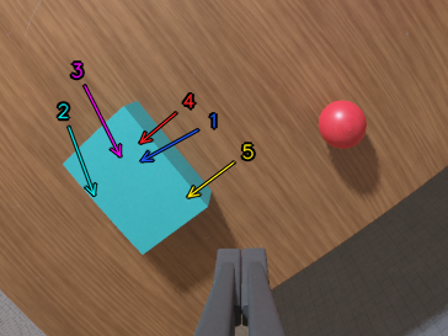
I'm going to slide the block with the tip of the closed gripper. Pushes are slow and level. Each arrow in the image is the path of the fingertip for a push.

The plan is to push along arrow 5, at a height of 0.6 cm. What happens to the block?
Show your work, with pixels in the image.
The push goes from [233, 162] to [188, 196].
In the image, it goes mostly left.
The center of mass is at [138, 177]. Projected to the push's height, it's at [142, 173].
The push's line passes below the center of mass.
Pushing left, below the center of mass, turns it clockwise.
Answer: It slides, and turns clockwise by about 20° (seen from above).
